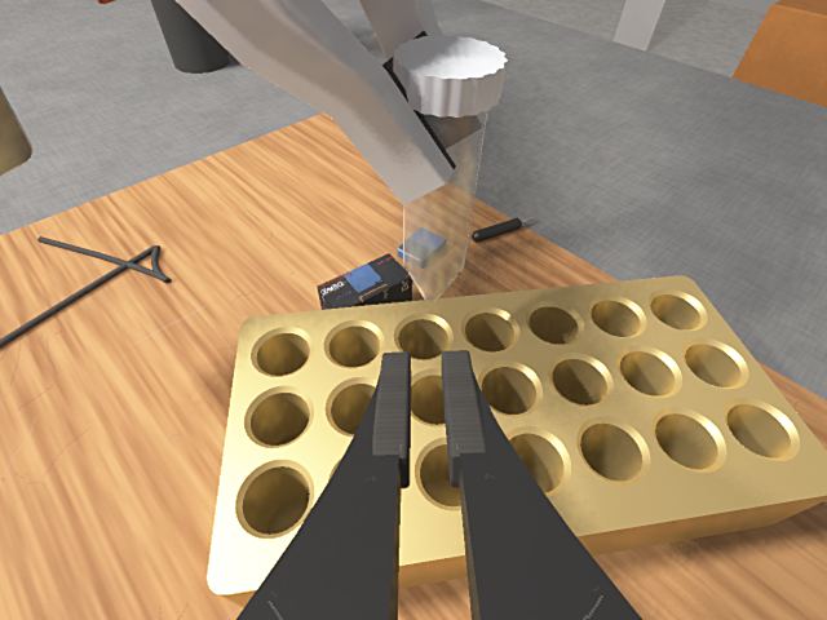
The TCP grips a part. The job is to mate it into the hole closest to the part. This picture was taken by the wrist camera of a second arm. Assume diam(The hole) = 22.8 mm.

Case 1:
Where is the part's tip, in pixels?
x=430, y=297
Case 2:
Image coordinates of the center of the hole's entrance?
x=423, y=335
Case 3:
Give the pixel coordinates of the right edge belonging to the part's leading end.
x=437, y=297
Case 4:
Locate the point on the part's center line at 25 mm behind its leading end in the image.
x=434, y=248
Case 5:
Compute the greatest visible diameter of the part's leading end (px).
14
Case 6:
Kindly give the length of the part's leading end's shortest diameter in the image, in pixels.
10
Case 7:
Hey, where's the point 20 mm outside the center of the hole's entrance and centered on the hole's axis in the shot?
x=425, y=306
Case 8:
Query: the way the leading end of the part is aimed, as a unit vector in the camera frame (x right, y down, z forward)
[-0.02, 0.65, 0.76]
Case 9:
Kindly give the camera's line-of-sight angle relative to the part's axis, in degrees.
42.5
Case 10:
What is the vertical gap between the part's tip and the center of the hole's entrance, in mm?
30.3
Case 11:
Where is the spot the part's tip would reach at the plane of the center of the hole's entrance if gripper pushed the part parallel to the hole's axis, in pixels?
x=427, y=343
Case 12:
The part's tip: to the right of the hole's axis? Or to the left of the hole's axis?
Right
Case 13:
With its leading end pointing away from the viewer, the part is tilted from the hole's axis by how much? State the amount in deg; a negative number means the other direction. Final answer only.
0.0
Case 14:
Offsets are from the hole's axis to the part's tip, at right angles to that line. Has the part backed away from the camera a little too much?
No
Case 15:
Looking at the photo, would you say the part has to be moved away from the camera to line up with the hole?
Yes
